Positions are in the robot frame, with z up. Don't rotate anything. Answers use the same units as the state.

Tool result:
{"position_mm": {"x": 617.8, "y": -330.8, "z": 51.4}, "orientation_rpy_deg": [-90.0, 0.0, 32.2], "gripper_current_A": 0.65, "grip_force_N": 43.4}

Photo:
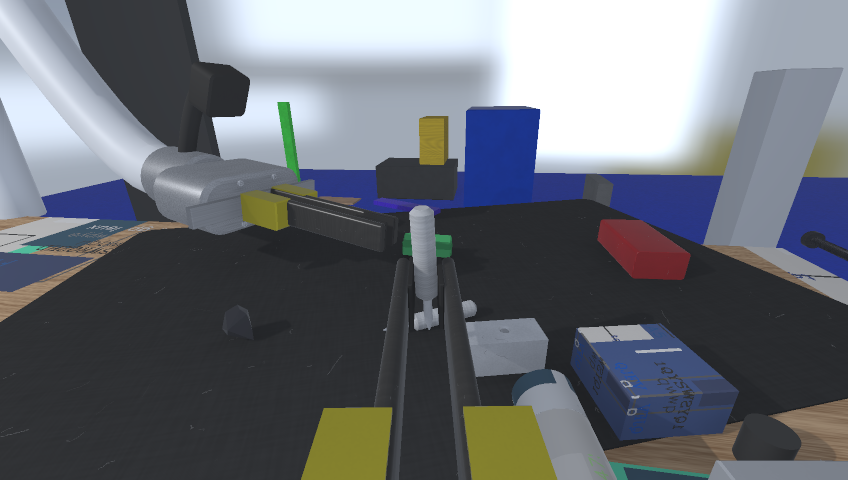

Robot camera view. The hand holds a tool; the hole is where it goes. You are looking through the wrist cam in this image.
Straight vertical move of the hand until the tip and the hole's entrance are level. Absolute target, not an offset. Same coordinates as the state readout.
{"x": 617.8, "y": -330.8, "z": 42.6}
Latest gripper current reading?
0.65 A
